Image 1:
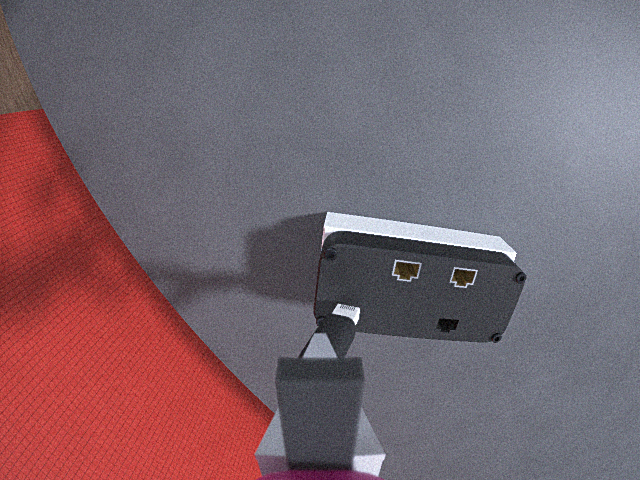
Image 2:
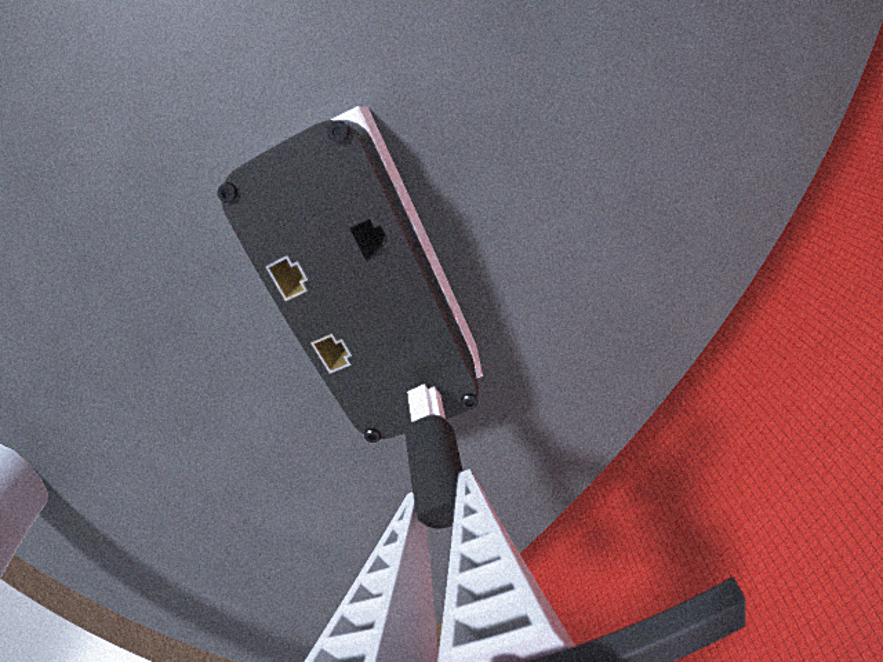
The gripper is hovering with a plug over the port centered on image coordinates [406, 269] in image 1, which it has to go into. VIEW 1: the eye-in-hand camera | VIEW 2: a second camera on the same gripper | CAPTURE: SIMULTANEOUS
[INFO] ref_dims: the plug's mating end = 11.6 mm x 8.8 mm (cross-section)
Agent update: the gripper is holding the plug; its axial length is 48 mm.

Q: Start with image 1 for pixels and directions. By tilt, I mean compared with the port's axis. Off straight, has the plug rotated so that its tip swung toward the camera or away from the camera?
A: Away from the camera

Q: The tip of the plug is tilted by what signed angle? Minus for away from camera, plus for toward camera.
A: -4°

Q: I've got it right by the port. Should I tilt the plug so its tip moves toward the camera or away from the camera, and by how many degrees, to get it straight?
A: Tip toward the camera, 4°

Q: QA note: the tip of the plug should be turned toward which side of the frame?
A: Left

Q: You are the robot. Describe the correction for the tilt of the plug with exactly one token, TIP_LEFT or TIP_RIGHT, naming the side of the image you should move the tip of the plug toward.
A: TIP_LEFT

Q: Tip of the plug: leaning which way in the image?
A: Right

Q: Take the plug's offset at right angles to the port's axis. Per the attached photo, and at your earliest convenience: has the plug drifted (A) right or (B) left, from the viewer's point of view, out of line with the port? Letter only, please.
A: B

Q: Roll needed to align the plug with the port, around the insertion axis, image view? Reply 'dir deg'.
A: cw 6

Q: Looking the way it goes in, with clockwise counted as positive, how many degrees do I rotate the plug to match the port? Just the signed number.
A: +6

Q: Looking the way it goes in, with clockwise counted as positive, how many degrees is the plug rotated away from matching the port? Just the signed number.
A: -6

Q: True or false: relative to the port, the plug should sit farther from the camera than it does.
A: False

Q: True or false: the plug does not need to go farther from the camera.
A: True
